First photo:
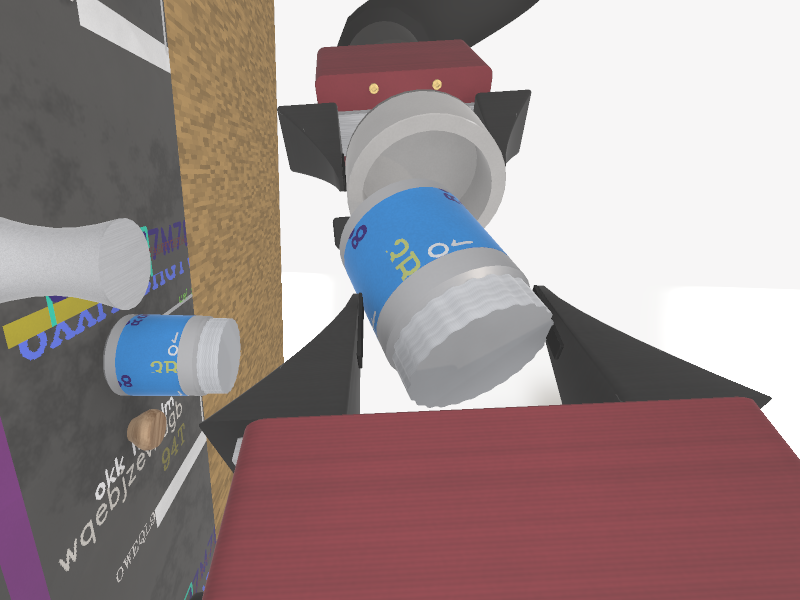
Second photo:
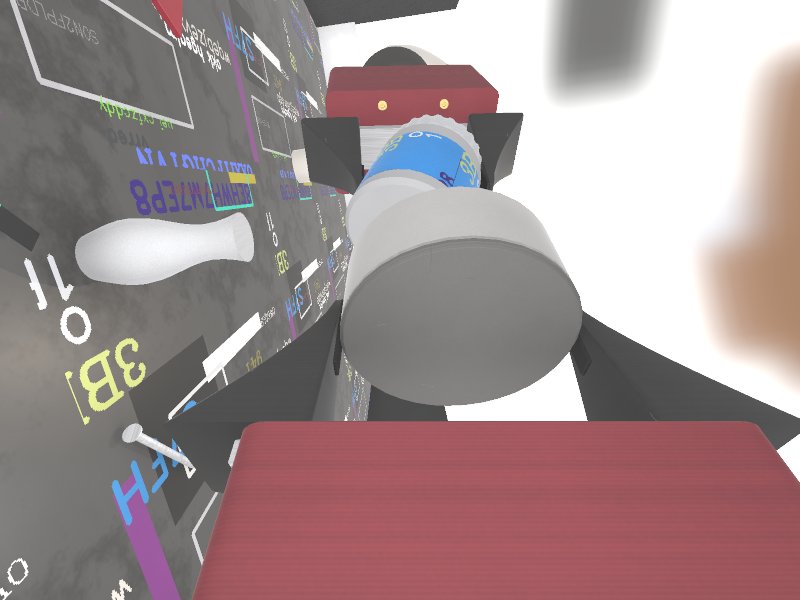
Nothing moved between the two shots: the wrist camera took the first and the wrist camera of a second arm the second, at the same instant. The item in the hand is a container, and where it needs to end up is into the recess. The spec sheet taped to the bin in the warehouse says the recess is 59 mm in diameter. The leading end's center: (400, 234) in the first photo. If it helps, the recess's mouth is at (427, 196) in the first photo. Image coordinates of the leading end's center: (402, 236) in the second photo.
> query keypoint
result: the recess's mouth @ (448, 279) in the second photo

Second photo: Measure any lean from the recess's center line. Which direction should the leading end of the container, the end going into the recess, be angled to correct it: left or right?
right
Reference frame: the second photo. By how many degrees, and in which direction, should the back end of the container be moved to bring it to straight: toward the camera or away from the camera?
1.9°, away from the camera
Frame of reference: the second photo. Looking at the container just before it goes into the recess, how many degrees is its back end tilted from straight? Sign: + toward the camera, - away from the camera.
+1.9°
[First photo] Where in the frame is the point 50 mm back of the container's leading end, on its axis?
(459, 326)
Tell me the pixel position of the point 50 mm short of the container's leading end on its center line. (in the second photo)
(428, 176)
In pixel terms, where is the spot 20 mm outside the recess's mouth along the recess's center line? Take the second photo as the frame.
(443, 246)
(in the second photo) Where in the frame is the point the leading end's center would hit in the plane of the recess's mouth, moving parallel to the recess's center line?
(404, 279)
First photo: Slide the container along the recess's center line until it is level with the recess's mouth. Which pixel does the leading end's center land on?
(392, 198)
